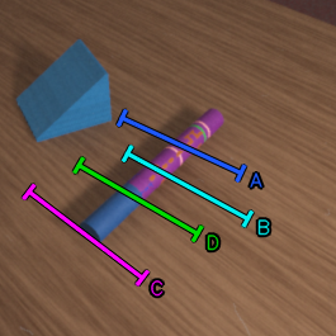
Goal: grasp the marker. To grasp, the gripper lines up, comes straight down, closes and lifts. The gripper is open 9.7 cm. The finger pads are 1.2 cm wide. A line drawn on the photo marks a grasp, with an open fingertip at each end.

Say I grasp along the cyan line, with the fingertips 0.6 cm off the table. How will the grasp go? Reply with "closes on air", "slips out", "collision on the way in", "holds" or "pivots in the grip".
holds
